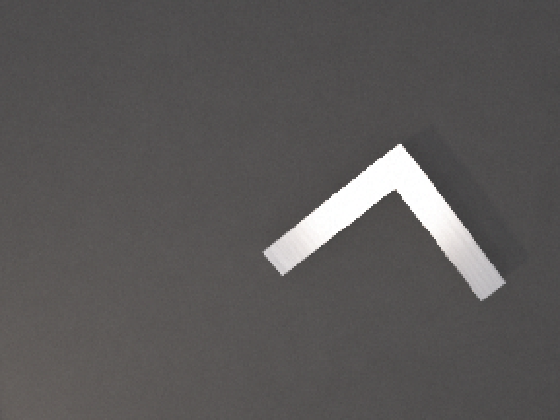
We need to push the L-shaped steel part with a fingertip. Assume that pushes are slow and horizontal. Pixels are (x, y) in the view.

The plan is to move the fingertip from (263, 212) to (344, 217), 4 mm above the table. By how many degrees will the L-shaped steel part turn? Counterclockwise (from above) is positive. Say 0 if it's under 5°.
13
